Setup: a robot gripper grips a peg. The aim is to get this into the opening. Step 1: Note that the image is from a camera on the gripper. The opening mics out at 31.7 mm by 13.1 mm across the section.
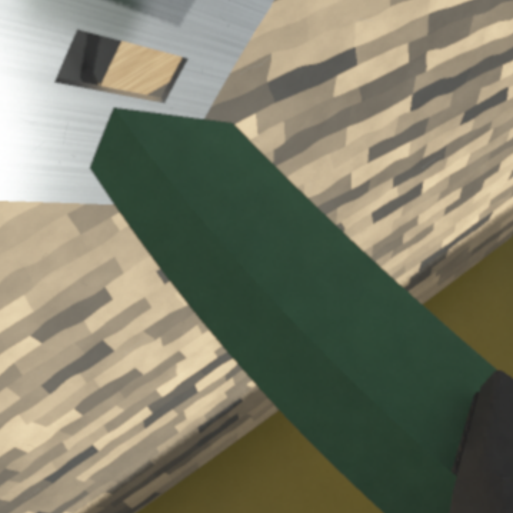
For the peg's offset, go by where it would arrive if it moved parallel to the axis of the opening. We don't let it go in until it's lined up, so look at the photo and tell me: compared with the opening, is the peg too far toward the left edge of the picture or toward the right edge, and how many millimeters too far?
Toward the left edge, 0.9 mm
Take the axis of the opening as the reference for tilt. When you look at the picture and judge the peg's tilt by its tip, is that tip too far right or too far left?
The tip is too far left.
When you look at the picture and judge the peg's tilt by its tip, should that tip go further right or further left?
The tip should go further right.
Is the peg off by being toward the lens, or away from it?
Toward the lens, 1.1 mm.
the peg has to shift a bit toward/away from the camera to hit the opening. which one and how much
away, 1.1 mm
